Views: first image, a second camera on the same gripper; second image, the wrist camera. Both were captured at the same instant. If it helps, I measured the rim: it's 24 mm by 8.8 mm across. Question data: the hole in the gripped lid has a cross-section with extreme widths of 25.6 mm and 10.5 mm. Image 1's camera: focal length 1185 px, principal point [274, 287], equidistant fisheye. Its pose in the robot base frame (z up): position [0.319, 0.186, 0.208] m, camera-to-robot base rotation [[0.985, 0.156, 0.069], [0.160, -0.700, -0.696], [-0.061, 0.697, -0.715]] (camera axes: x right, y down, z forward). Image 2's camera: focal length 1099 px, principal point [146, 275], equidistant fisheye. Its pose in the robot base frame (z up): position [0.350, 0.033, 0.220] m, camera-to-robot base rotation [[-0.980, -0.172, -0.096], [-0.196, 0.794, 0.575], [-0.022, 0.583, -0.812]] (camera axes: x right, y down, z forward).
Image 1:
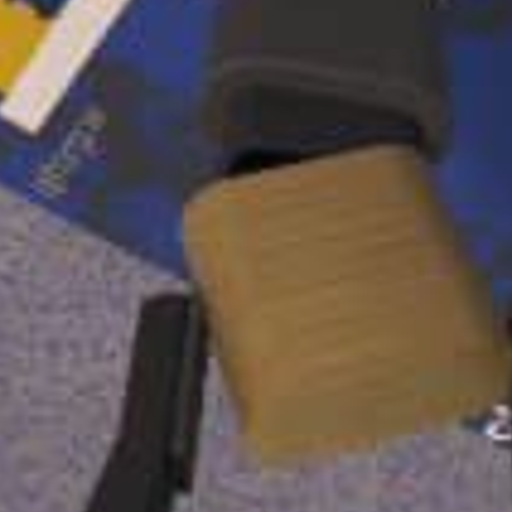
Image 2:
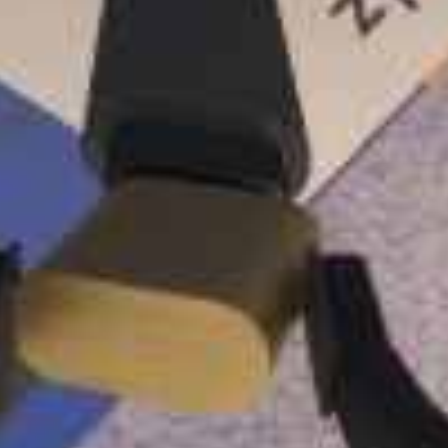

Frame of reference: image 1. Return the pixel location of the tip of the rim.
[321, 186]
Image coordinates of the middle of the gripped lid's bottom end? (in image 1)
[306, 201]
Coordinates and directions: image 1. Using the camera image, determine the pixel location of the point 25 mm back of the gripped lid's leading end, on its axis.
[378, 387]
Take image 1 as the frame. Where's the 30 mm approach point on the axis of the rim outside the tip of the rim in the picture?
[311, 388]
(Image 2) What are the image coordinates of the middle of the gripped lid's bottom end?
[211, 234]
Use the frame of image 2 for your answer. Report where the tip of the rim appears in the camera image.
[198, 202]
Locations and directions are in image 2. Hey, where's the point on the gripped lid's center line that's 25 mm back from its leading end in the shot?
[141, 333]
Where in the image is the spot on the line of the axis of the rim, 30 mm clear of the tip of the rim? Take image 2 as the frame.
[203, 359]
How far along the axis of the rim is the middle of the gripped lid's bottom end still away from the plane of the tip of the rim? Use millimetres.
5 mm
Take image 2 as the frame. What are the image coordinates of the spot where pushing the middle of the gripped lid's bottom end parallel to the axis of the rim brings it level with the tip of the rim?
[210, 213]
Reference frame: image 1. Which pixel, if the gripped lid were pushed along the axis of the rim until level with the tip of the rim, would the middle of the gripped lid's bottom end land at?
[307, 175]
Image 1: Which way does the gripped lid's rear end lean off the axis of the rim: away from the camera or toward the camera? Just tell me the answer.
away
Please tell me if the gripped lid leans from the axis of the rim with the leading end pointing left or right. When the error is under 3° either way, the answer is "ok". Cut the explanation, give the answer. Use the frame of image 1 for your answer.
left
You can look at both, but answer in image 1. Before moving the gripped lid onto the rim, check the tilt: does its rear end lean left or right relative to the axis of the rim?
right
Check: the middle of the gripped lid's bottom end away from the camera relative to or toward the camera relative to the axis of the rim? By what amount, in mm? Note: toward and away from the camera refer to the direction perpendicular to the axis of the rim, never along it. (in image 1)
toward, 1 mm
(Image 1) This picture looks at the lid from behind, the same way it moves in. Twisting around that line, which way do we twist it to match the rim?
Clockwise.
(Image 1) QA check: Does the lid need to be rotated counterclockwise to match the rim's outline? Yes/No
No
